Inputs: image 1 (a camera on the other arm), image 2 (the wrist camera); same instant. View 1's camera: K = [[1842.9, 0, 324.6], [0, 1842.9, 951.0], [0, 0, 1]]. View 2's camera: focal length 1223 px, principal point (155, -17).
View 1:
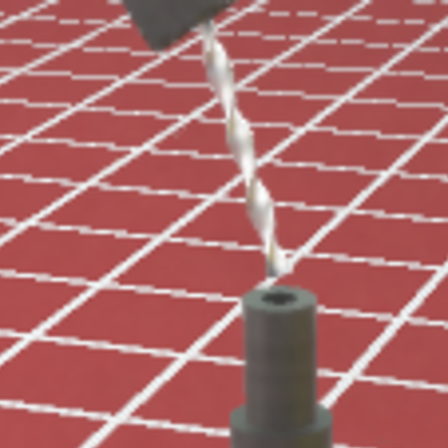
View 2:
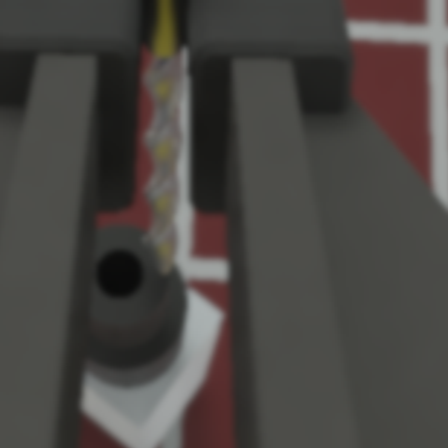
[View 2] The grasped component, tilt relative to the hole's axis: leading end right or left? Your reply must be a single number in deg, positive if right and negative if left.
-0.4
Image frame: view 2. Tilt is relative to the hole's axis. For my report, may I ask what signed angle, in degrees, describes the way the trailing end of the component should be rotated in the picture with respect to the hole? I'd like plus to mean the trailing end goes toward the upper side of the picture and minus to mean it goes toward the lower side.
-17.2°
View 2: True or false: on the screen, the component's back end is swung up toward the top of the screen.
True
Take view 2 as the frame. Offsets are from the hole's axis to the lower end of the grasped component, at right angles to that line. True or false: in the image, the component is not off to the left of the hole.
True
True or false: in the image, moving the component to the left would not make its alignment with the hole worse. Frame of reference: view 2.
True
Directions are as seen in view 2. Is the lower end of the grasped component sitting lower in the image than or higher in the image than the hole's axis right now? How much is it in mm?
Higher, 1 mm
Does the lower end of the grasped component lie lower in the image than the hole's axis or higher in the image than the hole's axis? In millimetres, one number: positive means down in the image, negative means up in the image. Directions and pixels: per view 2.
-1
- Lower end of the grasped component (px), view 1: (279, 274)
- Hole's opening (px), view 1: (279, 298)
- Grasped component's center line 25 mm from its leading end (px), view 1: (213, 53)
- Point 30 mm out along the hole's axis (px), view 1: (275, 20)
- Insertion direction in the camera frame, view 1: [0.00, 0.79, 0.62]
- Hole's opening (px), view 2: (119, 273)
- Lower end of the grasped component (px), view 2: (160, 258)
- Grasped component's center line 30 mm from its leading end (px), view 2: (164, 42)
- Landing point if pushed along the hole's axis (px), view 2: (160, 262)
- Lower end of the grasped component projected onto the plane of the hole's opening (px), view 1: (279, 288)
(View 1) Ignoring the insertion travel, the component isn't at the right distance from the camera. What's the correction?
Bring it closer to the camera.
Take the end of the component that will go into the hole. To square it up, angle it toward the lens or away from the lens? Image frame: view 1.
Away from the lens
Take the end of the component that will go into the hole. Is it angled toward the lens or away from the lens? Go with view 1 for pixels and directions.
Toward the lens
